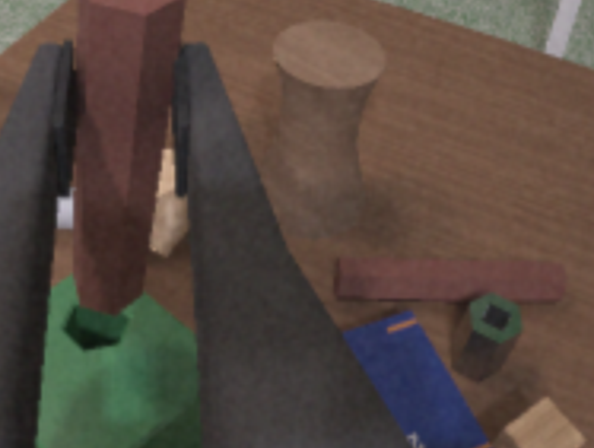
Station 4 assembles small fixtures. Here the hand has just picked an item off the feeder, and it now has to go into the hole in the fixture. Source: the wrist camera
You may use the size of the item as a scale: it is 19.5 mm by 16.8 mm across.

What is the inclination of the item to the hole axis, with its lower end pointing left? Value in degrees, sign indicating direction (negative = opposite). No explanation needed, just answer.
+5

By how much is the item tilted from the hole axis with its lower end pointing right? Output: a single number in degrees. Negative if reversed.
-5

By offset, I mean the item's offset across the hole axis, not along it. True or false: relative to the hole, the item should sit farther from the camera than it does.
True

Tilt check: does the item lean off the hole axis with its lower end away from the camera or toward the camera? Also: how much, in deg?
7 degrees away

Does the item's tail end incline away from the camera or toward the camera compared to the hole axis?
toward

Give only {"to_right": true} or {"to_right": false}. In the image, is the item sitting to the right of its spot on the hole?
{"to_right": true}

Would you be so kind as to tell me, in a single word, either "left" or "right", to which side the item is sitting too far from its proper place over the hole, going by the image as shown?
right
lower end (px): [107, 285]
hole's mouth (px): [95, 322]
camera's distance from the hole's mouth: 23.4 cm
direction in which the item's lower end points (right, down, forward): [-0.08, 0.70, 0.71]
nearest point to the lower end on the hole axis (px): [88, 267]
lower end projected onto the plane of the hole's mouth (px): [113, 339]
